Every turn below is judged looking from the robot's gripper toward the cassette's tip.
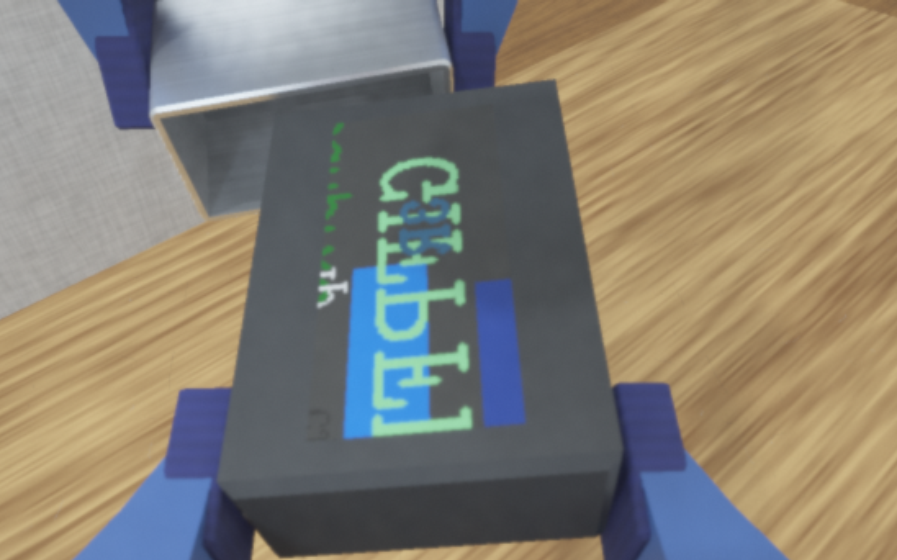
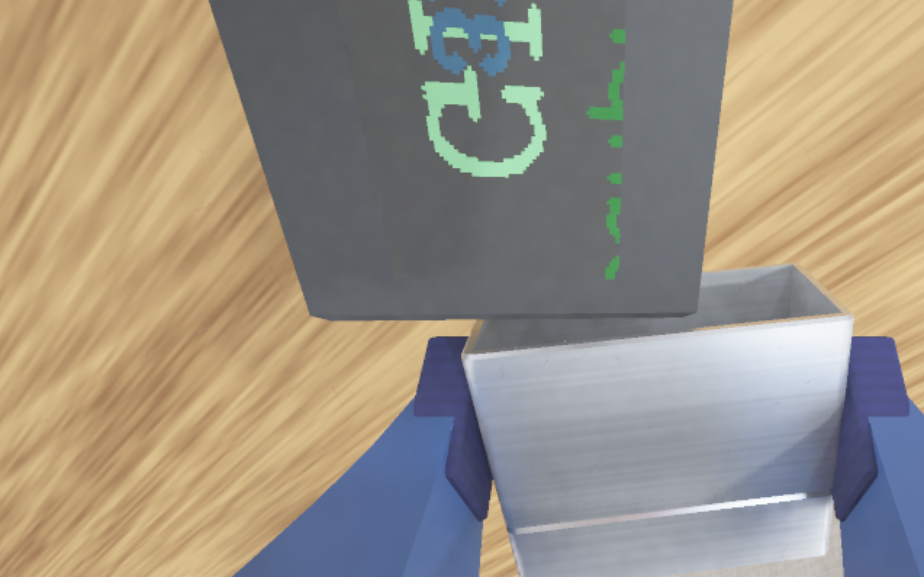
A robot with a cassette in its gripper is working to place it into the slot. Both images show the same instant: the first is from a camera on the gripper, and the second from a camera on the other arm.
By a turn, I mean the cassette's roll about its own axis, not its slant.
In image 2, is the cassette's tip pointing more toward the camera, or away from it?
away

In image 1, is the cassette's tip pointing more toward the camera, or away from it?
away

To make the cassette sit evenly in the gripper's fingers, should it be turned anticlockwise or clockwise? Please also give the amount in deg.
7.1° clockwise
